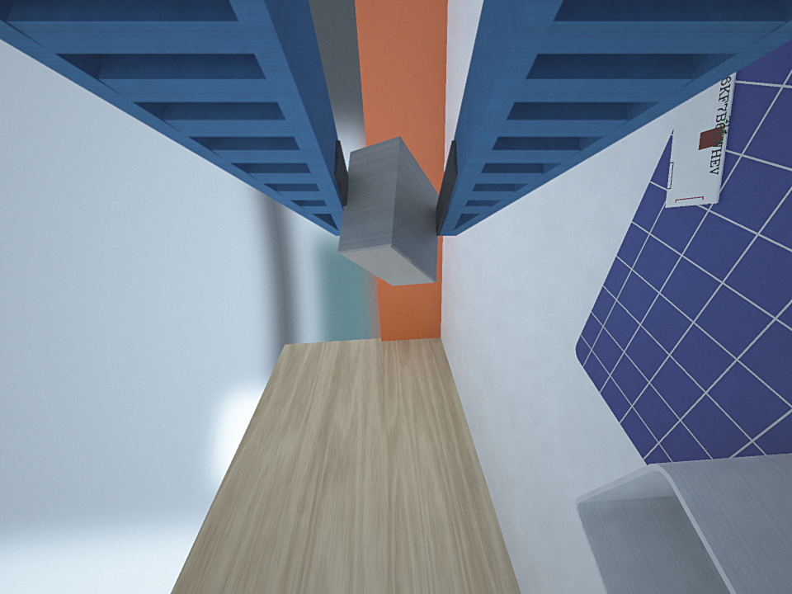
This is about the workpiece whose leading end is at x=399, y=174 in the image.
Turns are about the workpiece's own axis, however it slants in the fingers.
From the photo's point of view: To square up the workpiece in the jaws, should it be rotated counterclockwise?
No
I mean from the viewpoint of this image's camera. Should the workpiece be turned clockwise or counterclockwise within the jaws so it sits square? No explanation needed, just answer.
Clockwise
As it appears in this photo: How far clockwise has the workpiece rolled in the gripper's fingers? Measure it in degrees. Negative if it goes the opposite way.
-27.4
